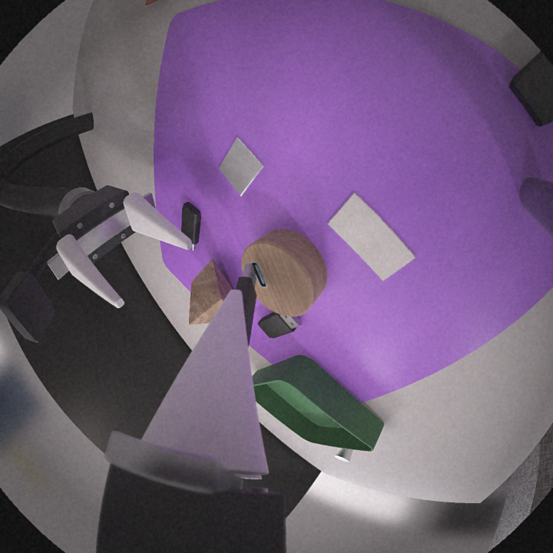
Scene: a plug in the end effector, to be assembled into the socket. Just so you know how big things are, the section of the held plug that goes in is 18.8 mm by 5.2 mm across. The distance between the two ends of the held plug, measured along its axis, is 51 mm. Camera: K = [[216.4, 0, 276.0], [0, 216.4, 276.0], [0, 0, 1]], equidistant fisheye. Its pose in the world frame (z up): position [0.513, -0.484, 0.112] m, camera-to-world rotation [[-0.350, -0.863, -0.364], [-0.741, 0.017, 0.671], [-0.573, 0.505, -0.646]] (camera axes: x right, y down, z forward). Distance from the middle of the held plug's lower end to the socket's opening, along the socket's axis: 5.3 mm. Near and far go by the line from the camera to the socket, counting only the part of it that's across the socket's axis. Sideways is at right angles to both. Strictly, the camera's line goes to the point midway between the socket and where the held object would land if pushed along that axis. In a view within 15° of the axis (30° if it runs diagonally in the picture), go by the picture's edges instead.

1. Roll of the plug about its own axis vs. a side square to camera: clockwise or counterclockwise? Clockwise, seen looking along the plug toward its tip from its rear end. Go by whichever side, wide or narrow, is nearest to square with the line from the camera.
counterclockwise
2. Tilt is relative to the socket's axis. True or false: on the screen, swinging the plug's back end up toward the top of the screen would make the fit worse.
False
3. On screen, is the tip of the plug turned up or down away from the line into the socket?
up
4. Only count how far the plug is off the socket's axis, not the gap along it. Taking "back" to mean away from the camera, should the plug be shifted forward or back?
back
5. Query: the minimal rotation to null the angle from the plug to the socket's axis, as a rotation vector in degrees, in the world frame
[-18, 29, 0]
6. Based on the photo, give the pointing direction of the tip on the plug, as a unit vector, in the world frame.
[0.47, 0.30, -0.83]
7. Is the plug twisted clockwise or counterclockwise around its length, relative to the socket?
clockwise
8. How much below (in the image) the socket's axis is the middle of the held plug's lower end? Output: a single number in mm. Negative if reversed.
-4.9
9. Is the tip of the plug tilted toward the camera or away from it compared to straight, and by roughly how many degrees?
Away from the camera, 6°
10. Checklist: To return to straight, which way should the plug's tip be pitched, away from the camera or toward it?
The tip should be pitched 6° toward the camera.
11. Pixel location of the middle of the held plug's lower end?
(251, 271)
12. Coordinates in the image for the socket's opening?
(258, 274)
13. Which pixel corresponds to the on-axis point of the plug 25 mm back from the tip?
(244, 305)
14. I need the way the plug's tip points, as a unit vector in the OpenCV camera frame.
[0.09, -0.82, 0.56]
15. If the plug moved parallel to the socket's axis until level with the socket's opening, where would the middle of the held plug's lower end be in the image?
(256, 268)
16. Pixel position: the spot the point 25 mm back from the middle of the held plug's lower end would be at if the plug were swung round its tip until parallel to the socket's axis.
(224, 292)
